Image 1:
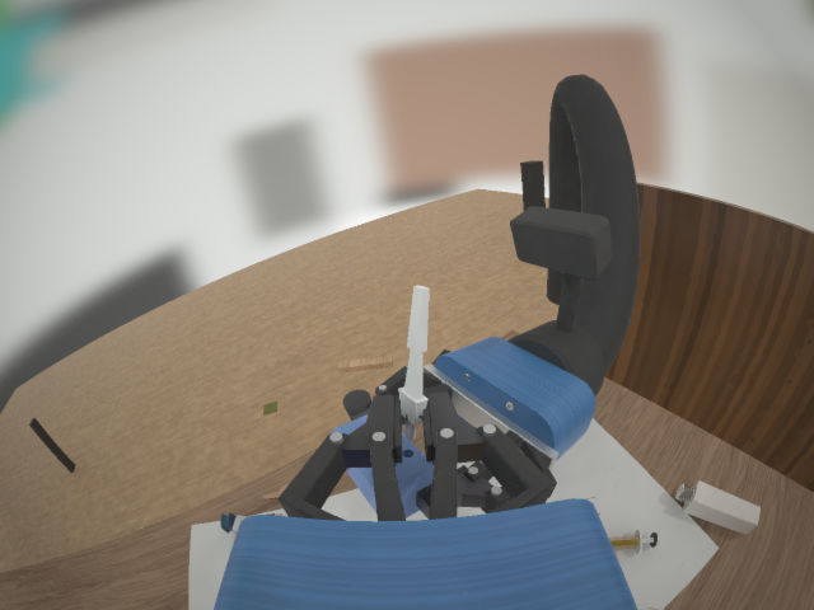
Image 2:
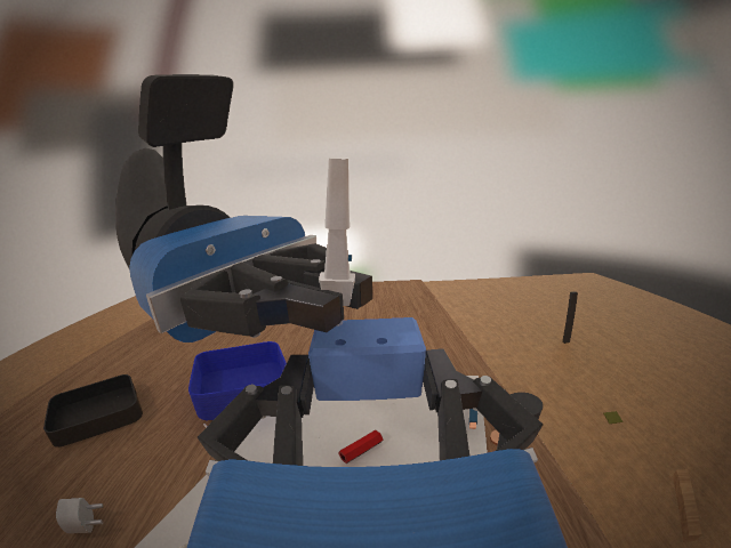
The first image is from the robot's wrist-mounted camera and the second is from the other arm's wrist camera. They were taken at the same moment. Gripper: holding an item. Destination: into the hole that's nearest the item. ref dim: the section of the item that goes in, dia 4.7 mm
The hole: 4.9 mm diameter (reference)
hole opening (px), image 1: (408, 453)
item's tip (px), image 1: (409, 437)
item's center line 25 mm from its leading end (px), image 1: (413, 386)
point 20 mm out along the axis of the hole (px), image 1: (405, 422)
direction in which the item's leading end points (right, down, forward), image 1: [-0.06, 0.97, 0.25]
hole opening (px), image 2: (340, 342)
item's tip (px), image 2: (337, 322)
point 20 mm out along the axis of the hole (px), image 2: (336, 300)
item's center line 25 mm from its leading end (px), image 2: (337, 268)
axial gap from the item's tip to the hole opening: 10.5 mm
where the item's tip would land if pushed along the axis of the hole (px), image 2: (339, 343)
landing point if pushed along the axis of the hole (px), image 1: (410, 452)
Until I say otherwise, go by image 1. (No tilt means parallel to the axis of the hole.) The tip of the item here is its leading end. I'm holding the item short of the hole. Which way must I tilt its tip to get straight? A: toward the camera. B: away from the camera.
B
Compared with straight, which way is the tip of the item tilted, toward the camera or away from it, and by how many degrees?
Toward the camera, 10°
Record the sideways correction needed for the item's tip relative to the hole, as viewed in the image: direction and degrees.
Right, 7°
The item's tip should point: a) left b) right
b
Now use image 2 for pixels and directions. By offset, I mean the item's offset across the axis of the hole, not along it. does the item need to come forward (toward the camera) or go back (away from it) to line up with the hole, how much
back, 1.0 mm
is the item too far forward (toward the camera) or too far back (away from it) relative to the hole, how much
too far forward, 1.0 mm
